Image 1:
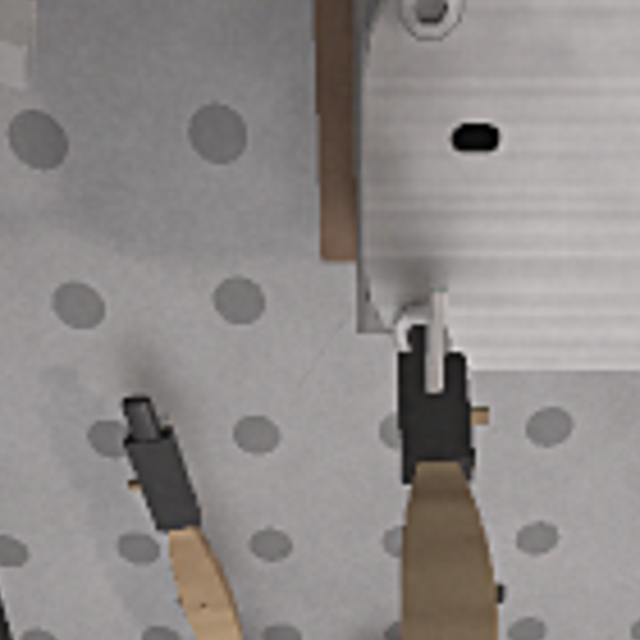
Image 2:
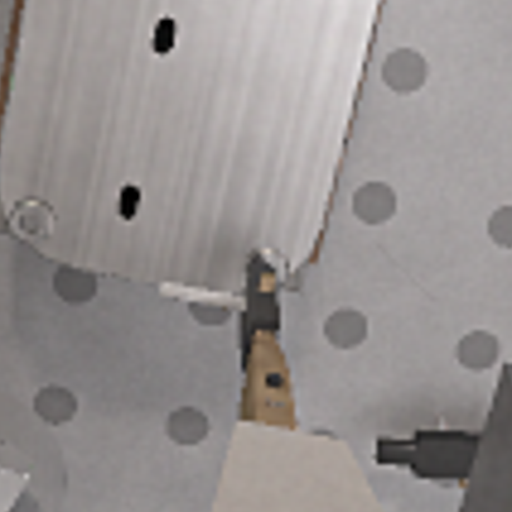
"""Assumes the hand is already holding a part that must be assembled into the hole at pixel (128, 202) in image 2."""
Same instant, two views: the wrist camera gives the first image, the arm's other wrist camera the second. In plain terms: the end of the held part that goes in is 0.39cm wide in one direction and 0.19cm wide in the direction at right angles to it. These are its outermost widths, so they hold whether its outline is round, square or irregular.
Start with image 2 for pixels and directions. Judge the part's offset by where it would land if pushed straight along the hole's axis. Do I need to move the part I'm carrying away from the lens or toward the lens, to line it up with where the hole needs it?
I need to move it toward the lens.
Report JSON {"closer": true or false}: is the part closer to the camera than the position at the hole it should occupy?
{"closer": false}
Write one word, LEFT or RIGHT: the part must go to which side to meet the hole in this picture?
LEFT
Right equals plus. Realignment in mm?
-15 mm
